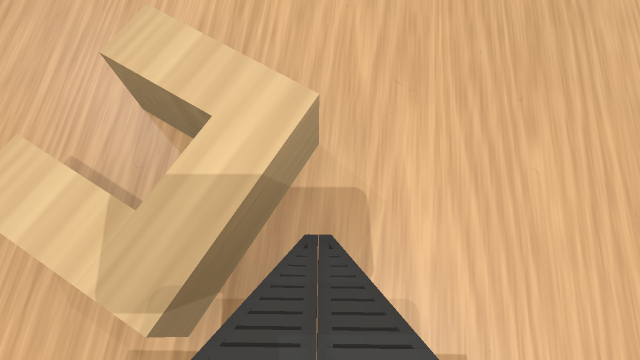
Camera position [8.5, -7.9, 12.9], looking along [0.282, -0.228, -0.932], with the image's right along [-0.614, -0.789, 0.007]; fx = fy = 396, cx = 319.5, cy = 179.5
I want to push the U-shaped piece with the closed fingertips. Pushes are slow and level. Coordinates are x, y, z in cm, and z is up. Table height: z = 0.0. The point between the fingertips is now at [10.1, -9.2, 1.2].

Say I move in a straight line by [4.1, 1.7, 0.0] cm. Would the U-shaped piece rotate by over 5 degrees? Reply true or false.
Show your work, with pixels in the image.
The push goes from [317, 257] to [196, 187].
In the image, it goes mostly left.
The center of mass is at [178, 173]. Projected to the push's height, it's at [182, 178].
The push's line passes through the center of mass.
Pushing left, through the center of mass, slides it with almost no turn.
Answer: false

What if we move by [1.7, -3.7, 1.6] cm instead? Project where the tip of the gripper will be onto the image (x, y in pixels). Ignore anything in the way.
[380, 122]

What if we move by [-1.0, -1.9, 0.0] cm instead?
[389, 244]
